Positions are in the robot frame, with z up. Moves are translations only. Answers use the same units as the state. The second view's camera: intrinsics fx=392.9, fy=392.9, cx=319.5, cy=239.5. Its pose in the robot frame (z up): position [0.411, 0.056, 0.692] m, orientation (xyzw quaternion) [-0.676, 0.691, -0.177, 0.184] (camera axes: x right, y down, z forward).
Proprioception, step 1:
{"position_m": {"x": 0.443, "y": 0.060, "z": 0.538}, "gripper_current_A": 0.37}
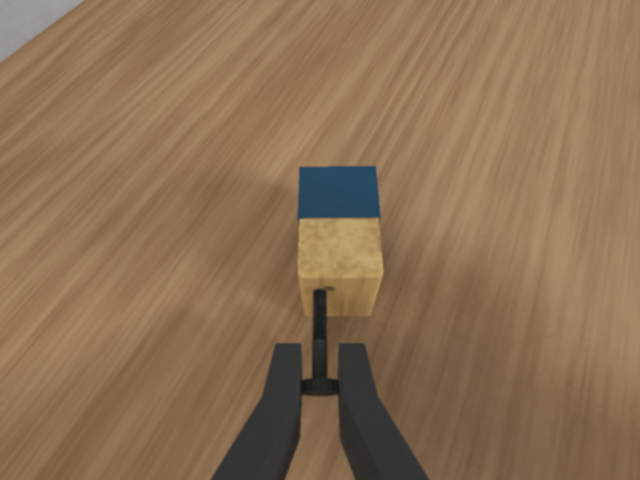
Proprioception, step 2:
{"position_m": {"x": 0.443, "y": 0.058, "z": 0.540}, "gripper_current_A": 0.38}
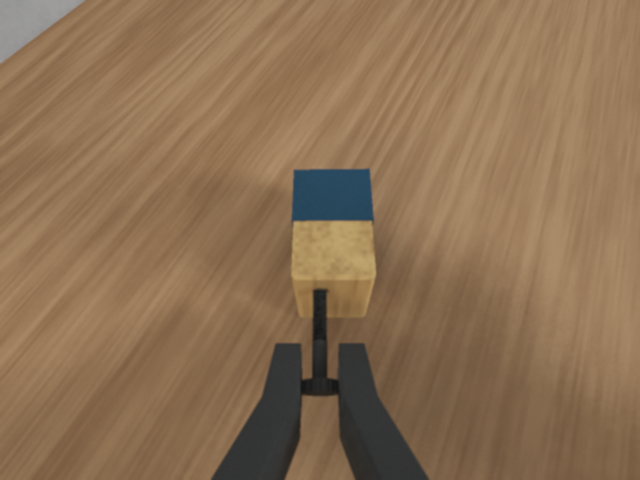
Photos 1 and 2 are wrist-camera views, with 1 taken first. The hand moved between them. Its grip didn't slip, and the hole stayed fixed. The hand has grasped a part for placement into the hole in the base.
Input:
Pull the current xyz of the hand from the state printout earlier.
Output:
{"x": 0.443, "y": 0.058, "z": 0.540}

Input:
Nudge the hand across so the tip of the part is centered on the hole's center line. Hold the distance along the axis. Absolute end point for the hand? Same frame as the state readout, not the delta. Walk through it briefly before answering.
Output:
Now at {"x": 0.443, "y": 0.058, "z": 0.540}
Move by {"x": 0.000, "y": 0.000, "z": -0.005}
x: 0.443 + 0.000 = 0.443
y: 0.058 + 0.000 = 0.058
z: 0.540 - 0.005 = 0.535
Answer: {"x": 0.443, "y": 0.058, "z": 0.535}
